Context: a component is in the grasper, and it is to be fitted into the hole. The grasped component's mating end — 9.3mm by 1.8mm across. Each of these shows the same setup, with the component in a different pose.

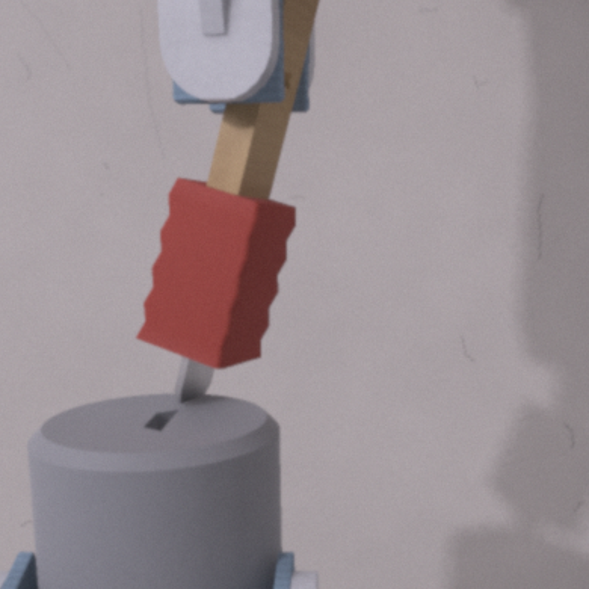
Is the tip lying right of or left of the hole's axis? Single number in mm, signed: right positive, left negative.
4
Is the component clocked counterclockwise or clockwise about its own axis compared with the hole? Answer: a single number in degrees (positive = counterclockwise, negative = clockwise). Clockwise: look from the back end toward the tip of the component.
-19
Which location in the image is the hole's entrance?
(160, 419)

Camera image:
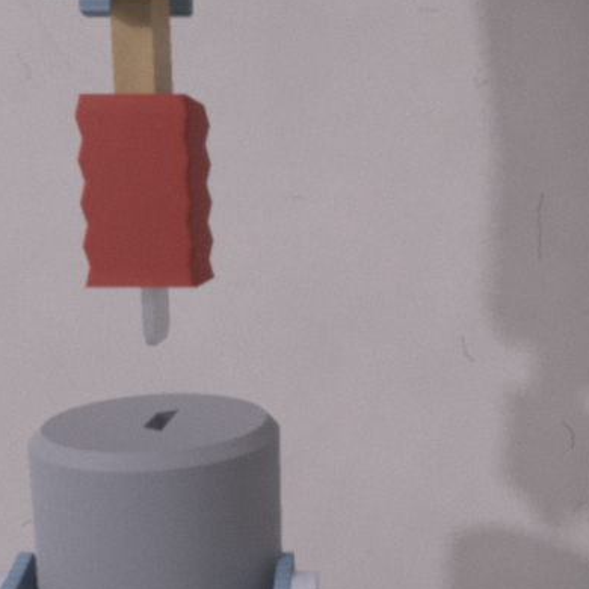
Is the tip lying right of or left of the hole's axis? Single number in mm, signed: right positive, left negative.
0
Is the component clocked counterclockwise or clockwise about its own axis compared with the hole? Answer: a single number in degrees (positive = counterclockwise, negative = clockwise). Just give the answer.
0
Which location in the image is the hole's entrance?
(160, 419)

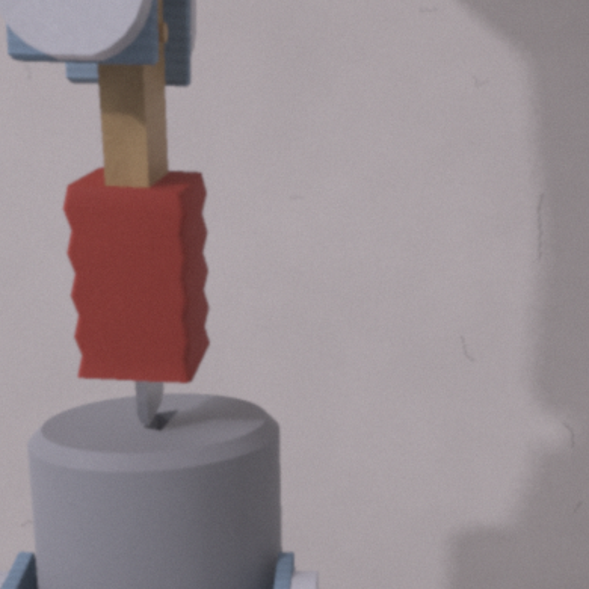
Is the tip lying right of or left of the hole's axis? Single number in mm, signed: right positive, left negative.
-1
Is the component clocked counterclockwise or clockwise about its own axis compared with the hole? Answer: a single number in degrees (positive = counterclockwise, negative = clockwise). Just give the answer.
0
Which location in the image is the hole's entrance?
(160, 419)

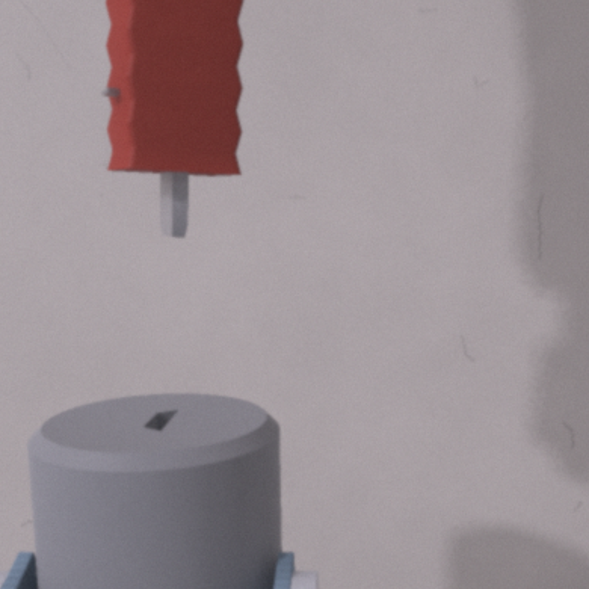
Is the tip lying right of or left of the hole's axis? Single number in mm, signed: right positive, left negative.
3
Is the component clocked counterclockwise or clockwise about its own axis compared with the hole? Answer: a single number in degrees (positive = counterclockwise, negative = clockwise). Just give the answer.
26
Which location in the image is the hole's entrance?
(160, 419)

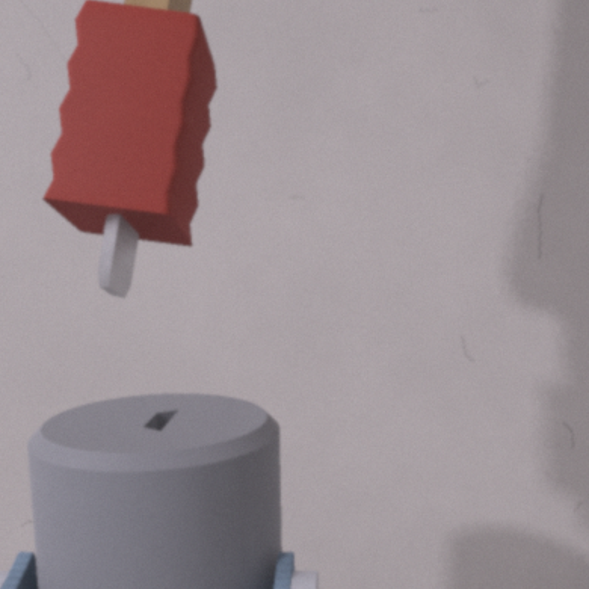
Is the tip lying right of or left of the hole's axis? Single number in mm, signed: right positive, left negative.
-5
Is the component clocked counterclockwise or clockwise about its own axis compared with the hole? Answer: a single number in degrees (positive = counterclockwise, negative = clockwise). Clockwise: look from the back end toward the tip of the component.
1
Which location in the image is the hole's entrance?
(160, 419)

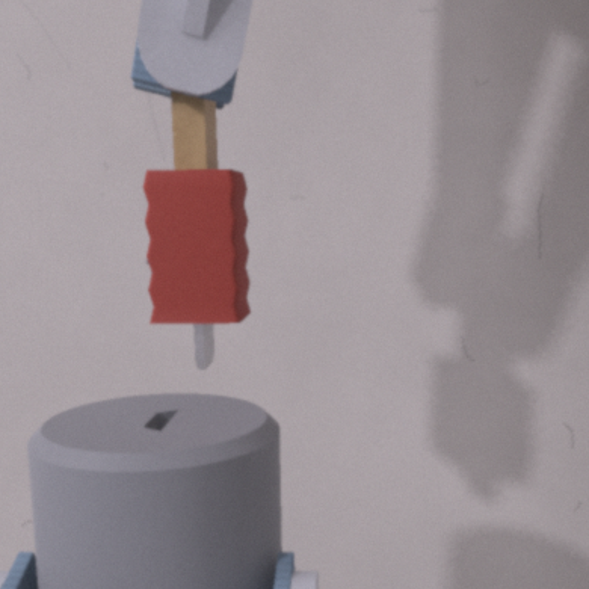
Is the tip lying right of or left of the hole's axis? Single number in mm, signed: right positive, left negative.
7
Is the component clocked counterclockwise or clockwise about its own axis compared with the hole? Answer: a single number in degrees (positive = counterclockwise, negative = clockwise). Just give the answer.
0
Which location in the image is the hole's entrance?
(160, 419)

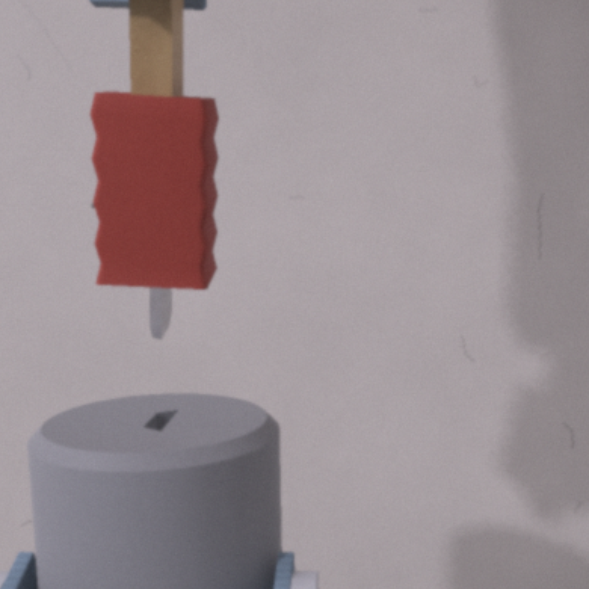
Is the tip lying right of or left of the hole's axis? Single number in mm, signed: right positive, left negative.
1
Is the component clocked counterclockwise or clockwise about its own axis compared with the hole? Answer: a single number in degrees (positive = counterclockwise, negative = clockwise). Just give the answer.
4
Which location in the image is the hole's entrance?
(160, 419)
